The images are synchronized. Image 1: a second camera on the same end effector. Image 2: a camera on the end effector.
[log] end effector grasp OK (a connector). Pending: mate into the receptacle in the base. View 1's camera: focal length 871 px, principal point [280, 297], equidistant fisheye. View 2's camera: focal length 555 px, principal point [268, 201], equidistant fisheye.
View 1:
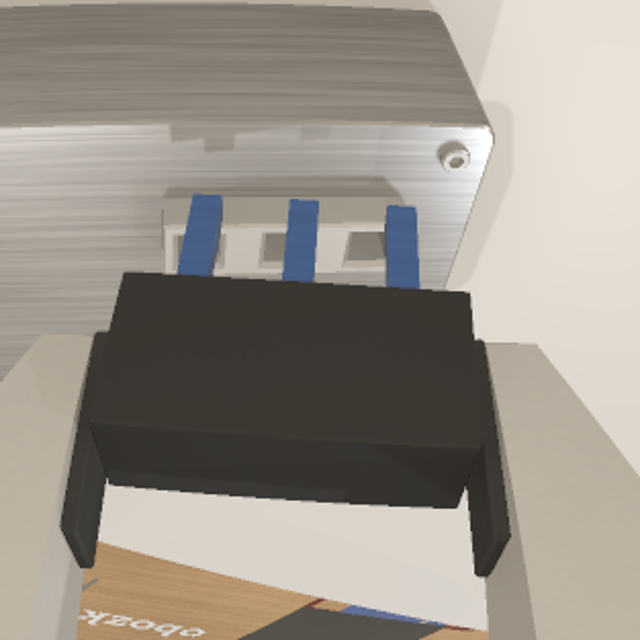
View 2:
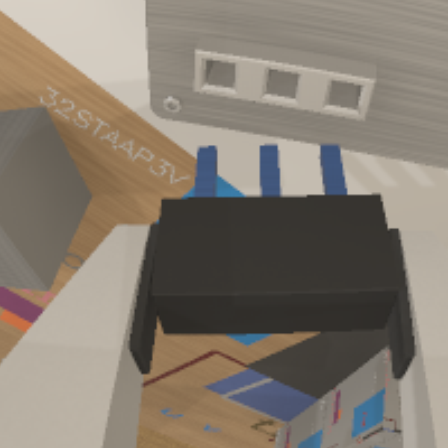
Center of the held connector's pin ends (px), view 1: [304, 210]
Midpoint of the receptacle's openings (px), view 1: [285, 251]
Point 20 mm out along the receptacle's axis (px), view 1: [303, 369]
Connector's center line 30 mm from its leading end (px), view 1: [287, 414]
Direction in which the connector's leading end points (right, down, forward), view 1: [0.08, -0.76, 0.65]
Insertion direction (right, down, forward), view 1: [-0.11, -0.76, 0.64]
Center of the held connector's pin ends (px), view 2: [268, 151]
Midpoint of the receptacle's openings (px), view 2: [281, 86]
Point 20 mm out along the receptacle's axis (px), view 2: [264, 158]
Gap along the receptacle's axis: 5 mm
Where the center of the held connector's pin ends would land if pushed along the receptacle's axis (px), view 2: [272, 135]
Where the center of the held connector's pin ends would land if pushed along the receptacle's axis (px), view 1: [299, 183]
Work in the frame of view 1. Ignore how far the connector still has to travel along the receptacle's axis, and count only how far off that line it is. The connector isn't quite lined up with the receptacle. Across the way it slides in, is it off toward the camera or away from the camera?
toward
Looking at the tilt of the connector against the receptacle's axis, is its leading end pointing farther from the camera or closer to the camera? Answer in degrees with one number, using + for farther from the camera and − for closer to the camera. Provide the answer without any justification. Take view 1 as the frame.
2
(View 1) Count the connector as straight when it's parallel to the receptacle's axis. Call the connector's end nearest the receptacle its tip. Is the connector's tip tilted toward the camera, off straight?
No.
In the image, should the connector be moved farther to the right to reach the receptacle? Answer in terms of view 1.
No
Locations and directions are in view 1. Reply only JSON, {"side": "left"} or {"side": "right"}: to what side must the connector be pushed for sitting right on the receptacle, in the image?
{"side": "left"}
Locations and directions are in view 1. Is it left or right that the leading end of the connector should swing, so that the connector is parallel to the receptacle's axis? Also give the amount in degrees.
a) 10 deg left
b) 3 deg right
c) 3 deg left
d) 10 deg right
a
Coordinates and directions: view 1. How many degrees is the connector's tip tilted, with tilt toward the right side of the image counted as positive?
10°
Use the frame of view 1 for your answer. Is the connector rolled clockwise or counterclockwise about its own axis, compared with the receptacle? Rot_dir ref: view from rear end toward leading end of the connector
Counterclockwise
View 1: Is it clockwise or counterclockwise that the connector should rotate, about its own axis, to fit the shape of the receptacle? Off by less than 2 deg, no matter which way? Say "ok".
Clockwise
